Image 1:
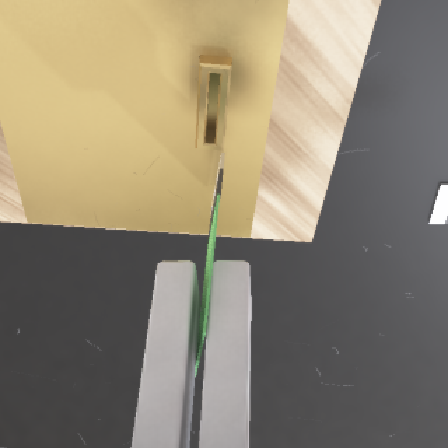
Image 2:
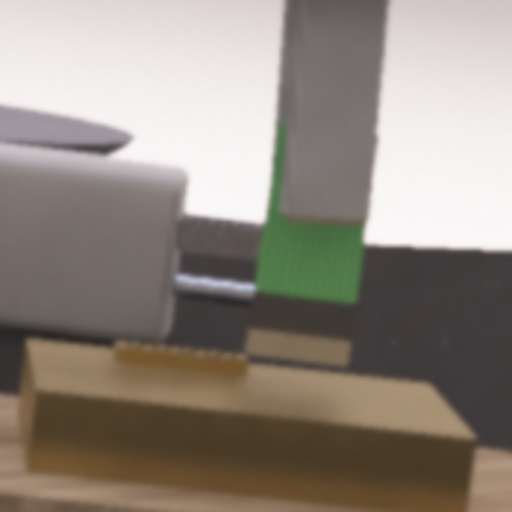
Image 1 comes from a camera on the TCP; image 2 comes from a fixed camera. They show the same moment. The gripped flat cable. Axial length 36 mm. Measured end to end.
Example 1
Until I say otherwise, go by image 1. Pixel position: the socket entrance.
(212, 111)
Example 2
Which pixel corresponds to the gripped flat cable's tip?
(218, 179)
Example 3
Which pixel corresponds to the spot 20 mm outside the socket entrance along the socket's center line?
(204, 200)
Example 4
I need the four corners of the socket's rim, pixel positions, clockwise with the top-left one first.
(209, 73), (220, 74), (214, 144), (204, 144)
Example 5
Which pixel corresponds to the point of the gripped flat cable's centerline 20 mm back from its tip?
(208, 266)
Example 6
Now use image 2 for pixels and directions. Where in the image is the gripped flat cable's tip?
(296, 359)
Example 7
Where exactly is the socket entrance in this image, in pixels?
(182, 350)
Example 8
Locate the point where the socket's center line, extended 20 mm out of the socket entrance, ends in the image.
(198, 223)
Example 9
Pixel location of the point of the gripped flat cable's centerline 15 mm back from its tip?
(309, 265)
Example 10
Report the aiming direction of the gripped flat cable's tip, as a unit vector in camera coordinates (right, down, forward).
[-0.12, 0.97, 0.19]
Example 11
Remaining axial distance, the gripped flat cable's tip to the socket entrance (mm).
0 mm
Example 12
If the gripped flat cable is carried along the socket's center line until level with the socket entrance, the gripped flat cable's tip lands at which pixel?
(296, 361)
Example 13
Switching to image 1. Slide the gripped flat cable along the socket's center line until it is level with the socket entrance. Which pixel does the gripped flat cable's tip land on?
(218, 178)
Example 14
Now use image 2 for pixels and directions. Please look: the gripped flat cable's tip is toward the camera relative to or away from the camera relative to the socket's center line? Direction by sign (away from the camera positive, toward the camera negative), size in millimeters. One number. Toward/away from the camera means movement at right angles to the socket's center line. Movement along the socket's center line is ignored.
+4
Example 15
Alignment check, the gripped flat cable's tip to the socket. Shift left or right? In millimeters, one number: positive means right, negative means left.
-18
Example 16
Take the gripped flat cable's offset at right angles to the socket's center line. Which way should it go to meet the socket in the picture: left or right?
Left
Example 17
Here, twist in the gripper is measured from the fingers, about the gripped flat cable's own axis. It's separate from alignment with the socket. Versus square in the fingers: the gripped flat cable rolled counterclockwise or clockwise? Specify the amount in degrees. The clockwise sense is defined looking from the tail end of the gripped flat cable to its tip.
10 deg clockwise
